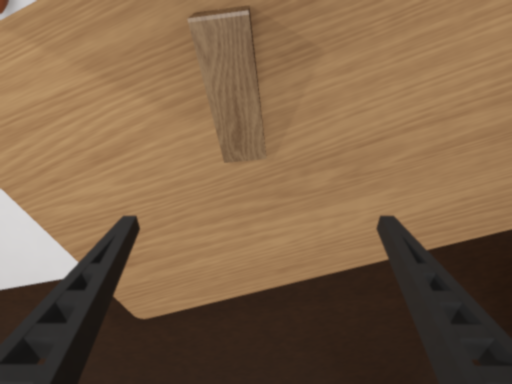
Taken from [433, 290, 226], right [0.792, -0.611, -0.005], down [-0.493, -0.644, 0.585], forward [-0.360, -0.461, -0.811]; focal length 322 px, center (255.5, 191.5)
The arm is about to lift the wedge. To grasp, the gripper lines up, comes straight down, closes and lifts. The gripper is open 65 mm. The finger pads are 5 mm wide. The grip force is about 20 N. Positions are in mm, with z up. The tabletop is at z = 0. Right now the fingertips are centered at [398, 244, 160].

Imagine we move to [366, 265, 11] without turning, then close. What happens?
A finger hits the wedge on the way in.
